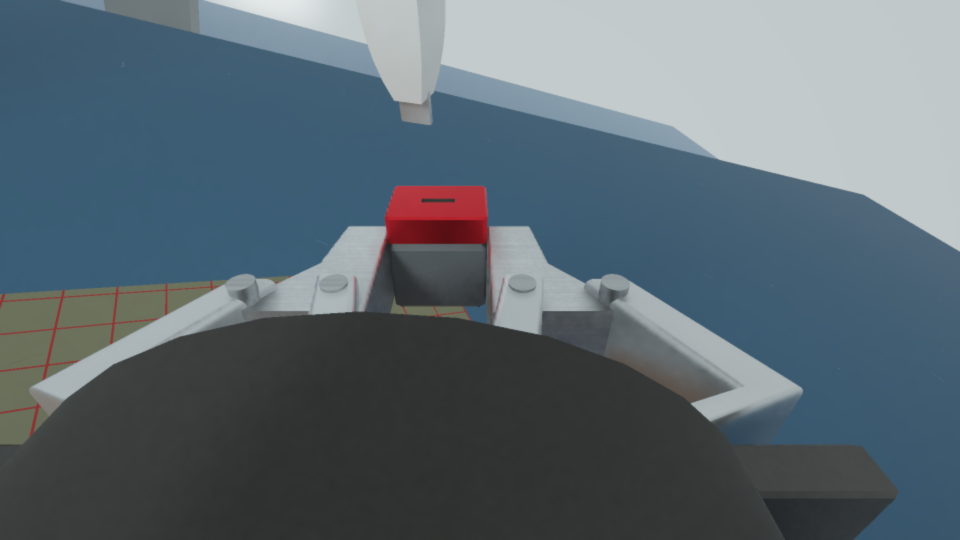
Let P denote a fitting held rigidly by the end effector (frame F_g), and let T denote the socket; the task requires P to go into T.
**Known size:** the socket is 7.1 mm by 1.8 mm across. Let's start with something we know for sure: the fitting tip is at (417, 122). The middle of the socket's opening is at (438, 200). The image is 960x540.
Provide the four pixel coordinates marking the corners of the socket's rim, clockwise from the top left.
(421, 198), (455, 198), (454, 202), (420, 202)
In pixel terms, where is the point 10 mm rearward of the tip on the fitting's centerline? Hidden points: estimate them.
(410, 68)
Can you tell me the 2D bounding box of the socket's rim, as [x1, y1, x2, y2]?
[420, 198, 455, 202]
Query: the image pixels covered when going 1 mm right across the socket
4.8
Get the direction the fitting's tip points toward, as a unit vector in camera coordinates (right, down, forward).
[0.03, 0.72, 0.69]
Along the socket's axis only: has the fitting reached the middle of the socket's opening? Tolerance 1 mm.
No
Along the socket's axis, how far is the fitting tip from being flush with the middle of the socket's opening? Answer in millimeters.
15.9 mm
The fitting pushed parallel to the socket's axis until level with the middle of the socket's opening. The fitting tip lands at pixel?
(422, 197)
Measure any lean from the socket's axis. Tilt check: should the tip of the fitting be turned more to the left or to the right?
left
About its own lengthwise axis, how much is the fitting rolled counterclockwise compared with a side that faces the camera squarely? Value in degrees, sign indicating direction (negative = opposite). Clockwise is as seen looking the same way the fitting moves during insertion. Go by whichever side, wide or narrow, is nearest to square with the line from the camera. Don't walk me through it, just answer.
-29
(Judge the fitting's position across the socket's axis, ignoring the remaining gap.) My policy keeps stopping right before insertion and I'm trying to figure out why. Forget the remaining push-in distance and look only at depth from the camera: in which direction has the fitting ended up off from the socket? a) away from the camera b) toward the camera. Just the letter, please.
a
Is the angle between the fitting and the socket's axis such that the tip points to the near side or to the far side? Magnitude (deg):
9 deg to the far side
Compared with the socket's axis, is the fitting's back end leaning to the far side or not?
No
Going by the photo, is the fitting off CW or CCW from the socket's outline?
It's off 21° CW.
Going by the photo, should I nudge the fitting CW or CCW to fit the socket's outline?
Nudge it 21° CCW.
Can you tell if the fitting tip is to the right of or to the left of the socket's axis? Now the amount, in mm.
3.2 mm left
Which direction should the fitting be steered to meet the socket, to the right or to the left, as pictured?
It should be steered to the right.
